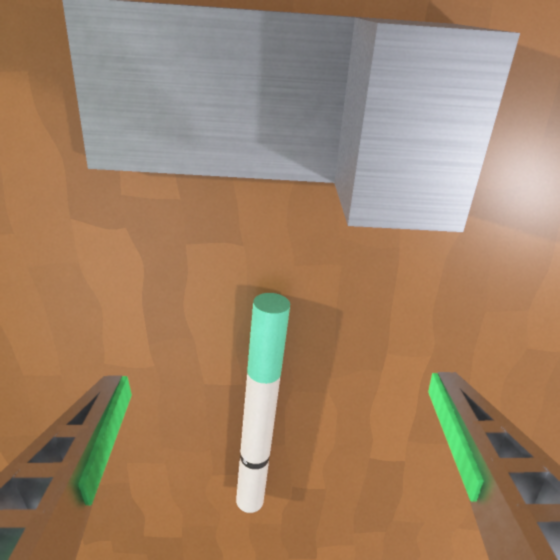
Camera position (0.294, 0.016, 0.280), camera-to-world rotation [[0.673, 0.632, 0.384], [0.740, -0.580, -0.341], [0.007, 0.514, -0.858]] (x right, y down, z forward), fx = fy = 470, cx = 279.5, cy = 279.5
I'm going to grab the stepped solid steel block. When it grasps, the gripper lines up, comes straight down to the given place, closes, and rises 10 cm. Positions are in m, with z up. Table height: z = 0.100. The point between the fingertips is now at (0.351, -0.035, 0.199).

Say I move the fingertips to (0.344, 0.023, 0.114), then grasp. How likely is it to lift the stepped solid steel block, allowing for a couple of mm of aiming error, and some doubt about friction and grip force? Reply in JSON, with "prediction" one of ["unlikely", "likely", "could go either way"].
{"prediction": "likely"}

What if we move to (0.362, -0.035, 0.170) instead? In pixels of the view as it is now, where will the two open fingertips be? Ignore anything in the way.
(186, 335) and (422, 333)
